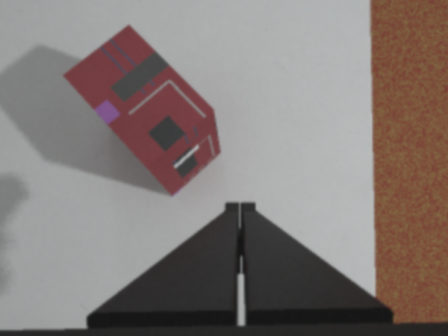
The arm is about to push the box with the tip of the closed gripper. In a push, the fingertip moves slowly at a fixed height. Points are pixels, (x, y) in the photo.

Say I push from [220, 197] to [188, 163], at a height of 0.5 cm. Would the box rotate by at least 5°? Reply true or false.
false
